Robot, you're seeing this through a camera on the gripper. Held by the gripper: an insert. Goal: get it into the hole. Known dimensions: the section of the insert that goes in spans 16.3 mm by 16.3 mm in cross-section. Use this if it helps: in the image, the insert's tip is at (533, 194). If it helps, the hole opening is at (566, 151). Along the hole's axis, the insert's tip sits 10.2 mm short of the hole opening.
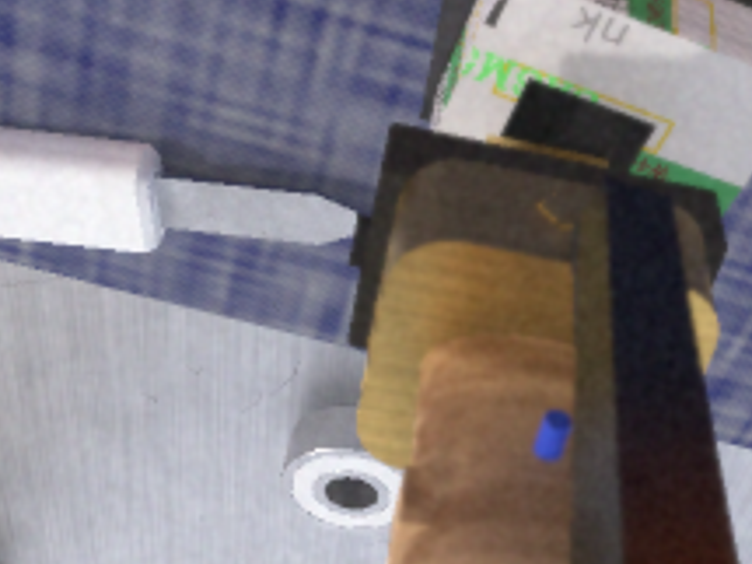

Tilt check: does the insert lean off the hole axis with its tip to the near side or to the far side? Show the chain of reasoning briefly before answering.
Tip at (533, 194)
50 mm back along its center line: (532, 454)
If it were straight, that would be at (506, 497)
The difference has a component of 40.9 px to the near side
At about 5.61 px/mm, that's 40.9 / 5.61 = 7.3 mm
Its rear end leans asin(7.3 / 50) = 8° that way, so its tip points to the far side
=> Far side

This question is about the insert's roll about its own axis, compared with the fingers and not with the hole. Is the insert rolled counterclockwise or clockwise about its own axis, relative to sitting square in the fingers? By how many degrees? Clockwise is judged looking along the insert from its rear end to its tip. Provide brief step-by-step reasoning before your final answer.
Across its tip, its midline runs from (477, 183) to (588, 206)
Square in the fingers, that would run from (479, 175) to (585, 213)
So it's rolled about 9° counterclockwise
=> 9 deg counterclockwise

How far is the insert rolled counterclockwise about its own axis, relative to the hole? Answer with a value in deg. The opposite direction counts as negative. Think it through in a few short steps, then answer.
Across its tip, its midline runs from (477, 183) to (588, 206)
Matched to the hole, that would run from (479, 175) to (585, 213)
So it's rolled about 9° counterclockwise
=> +9

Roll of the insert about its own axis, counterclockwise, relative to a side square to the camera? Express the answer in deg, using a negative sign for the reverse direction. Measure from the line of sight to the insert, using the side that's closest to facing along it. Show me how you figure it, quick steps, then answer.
Across its tip, its midline runs from (477, 183) to (588, 206)
Square to the camera, that would run from (475, 194) to (590, 195)
So it's rolled about 13° clockwise
=> -13

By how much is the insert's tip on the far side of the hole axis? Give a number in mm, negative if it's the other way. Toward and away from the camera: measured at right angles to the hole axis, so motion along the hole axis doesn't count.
-0.4
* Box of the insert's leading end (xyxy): [465, 134, 603, 251]
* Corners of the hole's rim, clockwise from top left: (530, 80), (653, 126), (598, 216), (482, 175)
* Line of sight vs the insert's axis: 33 deg
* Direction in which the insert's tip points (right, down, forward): [-0.01, -0.62, 0.79]
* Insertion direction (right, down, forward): [0.05, -0.72, 0.69]
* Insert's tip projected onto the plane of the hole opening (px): (537, 147)
